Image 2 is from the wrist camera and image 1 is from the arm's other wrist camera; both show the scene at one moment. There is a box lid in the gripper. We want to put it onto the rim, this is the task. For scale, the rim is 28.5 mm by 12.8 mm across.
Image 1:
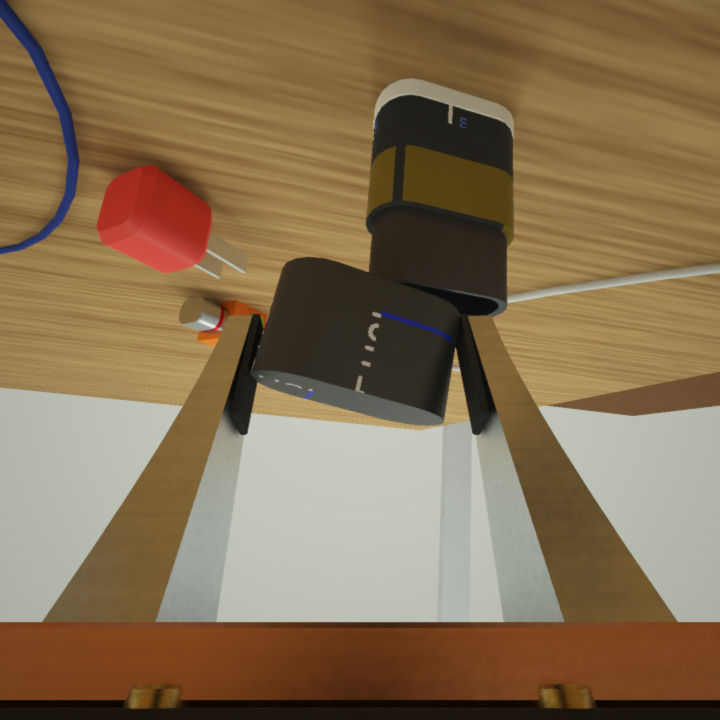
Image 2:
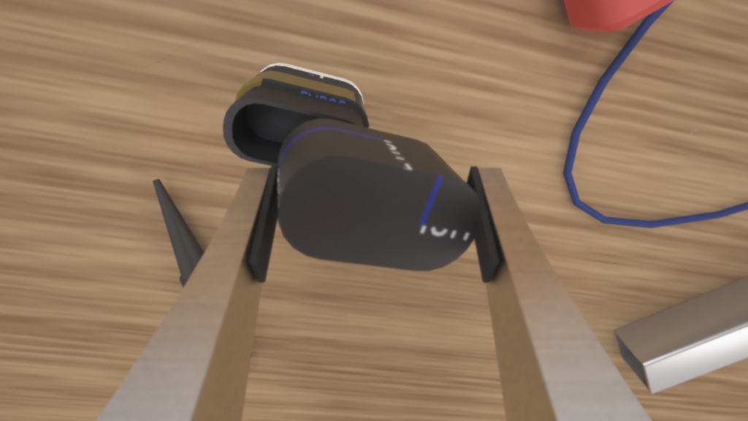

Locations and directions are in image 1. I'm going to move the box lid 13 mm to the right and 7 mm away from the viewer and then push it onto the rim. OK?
No. Swing the box lid's rear end 7° to the right and 3° away from the viewer, pivoting on its leading end. Then make that move, and slide it straight on.
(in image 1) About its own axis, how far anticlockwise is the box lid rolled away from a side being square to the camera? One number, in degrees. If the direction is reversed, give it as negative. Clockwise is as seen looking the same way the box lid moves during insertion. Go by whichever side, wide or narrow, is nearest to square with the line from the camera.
-13
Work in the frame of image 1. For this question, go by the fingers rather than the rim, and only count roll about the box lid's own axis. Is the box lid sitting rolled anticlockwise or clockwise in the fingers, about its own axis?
Clockwise
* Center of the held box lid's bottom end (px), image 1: [371, 298]
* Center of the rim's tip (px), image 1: [437, 301]
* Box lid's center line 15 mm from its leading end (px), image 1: [354, 375]
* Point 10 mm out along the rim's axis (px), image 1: [435, 349]
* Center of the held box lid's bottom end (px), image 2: [363, 171]
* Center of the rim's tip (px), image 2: [296, 140]
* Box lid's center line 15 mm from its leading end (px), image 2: [379, 206]
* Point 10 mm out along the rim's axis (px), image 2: [291, 156]
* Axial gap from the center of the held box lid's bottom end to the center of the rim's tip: 3 mm
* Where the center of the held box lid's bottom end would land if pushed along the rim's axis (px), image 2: [362, 167]
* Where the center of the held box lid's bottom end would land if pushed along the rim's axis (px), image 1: [372, 284]
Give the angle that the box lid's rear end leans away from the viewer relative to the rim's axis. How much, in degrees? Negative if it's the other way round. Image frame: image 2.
2
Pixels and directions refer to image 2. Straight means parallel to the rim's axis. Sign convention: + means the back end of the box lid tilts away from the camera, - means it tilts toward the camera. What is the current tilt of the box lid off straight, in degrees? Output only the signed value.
+2
